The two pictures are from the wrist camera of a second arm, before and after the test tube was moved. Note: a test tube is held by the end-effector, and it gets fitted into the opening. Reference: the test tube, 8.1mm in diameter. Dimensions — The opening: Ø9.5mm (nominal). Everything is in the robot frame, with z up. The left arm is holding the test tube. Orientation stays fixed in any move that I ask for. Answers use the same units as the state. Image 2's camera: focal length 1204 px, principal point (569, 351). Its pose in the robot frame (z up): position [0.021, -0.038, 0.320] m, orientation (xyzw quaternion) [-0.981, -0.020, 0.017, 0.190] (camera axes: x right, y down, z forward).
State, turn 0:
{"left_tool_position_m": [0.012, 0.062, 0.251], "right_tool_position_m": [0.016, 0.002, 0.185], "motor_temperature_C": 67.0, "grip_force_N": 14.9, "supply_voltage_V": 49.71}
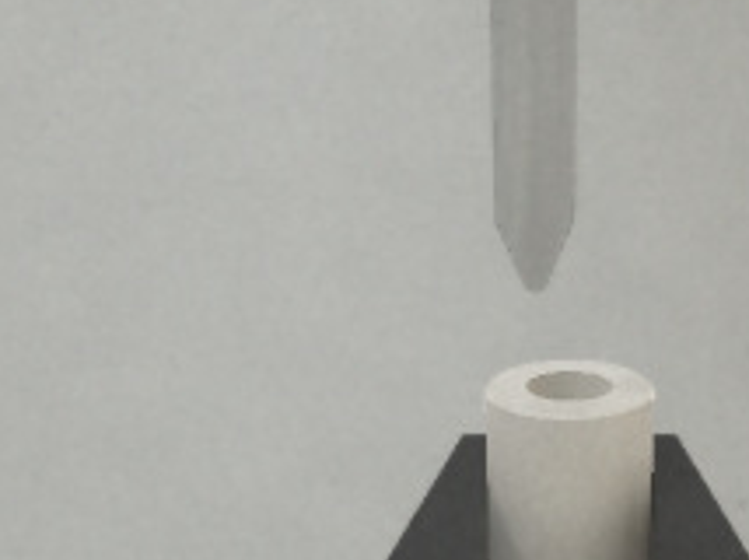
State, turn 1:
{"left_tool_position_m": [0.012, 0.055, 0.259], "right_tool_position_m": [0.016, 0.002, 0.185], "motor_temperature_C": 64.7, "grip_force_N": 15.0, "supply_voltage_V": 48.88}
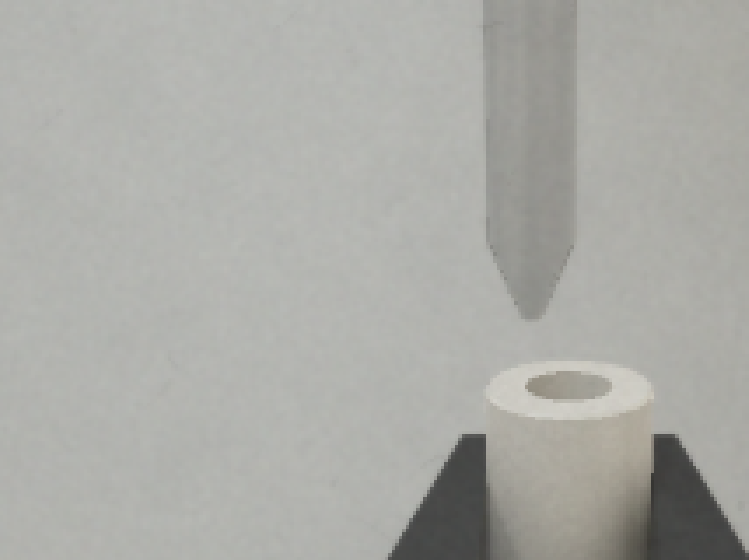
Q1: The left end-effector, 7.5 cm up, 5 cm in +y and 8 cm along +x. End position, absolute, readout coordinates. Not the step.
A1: [0.092, 0.105, 0.334]

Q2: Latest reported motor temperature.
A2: 64.7 C
